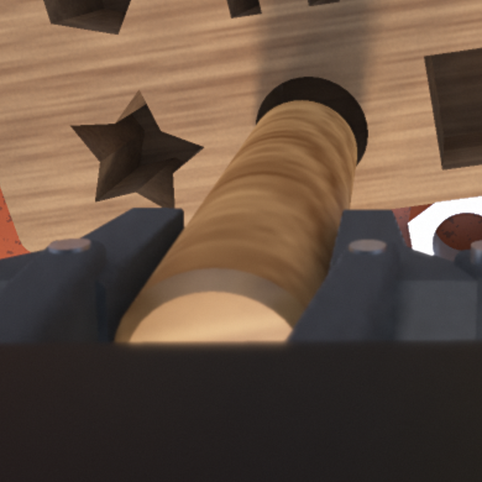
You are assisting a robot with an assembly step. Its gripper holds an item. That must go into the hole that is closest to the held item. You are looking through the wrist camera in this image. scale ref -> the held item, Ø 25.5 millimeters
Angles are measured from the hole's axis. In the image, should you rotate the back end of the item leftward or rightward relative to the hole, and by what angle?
Leftward, 5°

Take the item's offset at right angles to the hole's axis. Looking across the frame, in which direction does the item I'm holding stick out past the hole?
To the left.

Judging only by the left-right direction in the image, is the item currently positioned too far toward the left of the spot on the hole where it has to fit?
Yes

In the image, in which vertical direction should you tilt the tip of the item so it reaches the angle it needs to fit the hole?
Up

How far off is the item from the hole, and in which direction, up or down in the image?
4.3 mm down

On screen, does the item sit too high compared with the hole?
No
